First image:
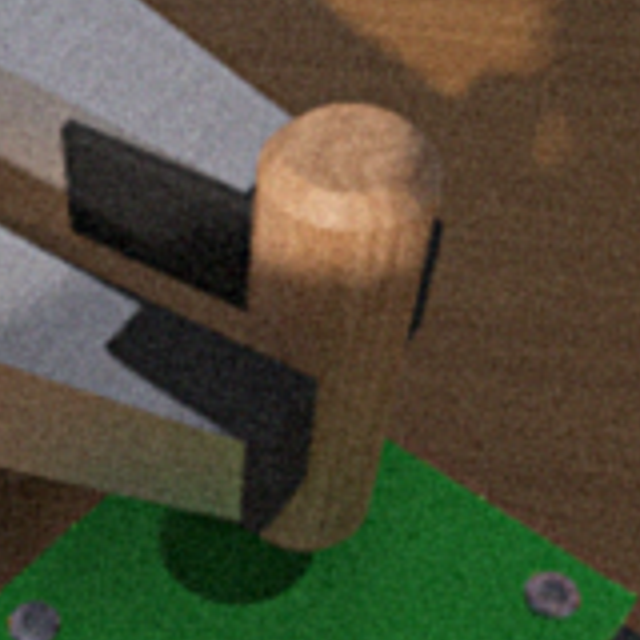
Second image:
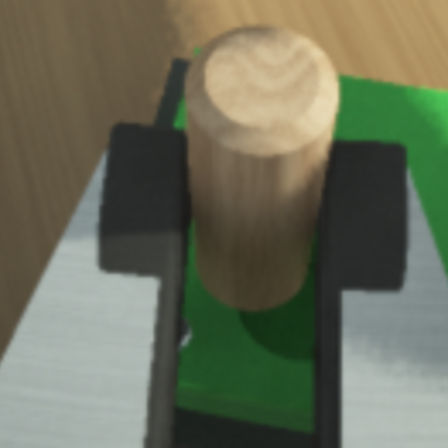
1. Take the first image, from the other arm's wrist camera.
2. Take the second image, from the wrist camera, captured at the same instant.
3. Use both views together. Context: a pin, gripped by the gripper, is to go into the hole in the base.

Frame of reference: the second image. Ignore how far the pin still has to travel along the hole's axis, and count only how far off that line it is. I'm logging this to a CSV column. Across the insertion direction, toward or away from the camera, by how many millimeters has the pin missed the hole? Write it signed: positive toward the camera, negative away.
-3.1

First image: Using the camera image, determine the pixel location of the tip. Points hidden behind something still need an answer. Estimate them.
(301, 504)

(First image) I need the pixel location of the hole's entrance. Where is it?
(235, 537)

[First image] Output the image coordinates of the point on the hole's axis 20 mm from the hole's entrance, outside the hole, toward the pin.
(244, 401)

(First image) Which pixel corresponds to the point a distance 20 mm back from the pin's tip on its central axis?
(321, 363)

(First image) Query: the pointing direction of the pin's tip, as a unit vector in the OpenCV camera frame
[0.07, 0.55, 0.83]

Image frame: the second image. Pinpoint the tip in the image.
(251, 264)

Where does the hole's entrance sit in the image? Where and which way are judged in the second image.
(304, 299)

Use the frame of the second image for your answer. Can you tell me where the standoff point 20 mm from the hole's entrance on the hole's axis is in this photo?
(317, 231)

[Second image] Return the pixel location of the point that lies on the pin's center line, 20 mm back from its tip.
(255, 190)

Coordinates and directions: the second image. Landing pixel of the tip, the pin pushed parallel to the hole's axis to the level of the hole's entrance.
(251, 267)

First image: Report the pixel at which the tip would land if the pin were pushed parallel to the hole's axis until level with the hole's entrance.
(300, 510)

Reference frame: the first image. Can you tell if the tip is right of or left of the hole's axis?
right

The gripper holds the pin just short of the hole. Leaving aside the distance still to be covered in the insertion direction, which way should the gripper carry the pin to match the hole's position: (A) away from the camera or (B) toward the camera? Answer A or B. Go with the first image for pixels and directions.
B

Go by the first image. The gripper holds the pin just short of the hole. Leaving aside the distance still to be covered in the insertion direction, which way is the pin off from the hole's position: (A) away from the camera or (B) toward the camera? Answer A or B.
A
